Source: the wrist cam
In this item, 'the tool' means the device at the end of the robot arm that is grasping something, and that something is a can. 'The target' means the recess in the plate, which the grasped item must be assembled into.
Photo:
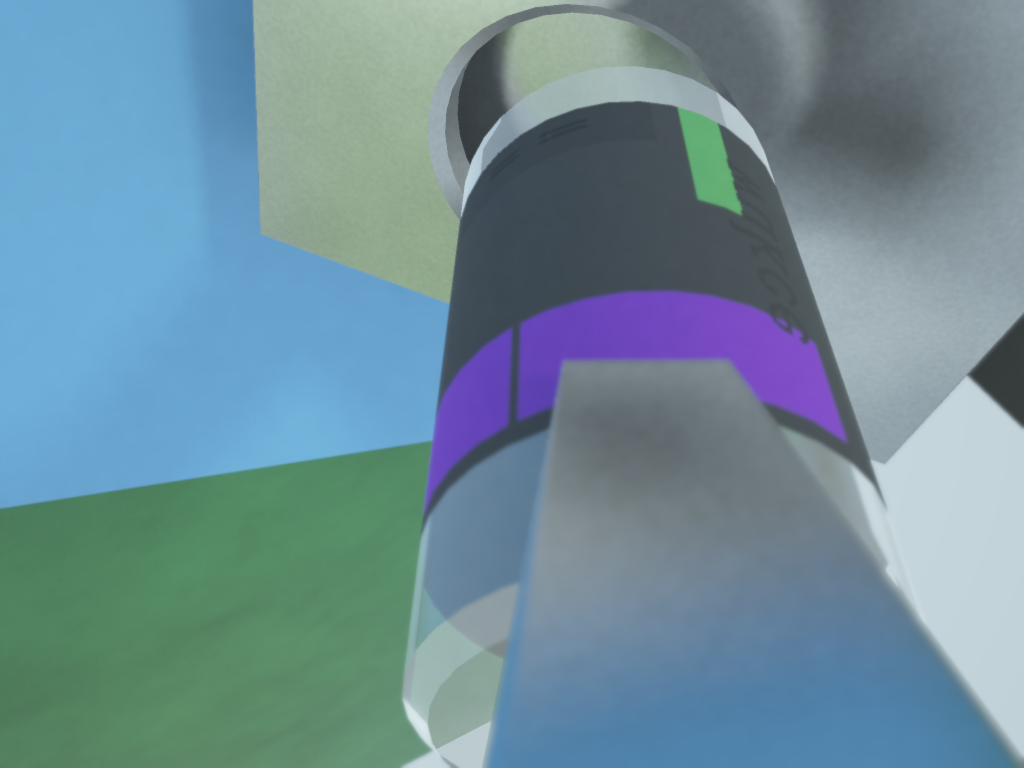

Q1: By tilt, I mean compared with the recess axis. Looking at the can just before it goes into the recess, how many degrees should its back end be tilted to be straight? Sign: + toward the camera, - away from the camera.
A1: -8°
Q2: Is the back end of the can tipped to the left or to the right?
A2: right
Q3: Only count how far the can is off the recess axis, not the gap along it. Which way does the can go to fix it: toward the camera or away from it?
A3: Away from the camera, 9 mm.
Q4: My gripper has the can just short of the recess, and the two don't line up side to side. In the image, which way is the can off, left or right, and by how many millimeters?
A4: Right, 6 mm
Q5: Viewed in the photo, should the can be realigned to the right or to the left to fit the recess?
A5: Left
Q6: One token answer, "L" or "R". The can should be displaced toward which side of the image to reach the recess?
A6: L
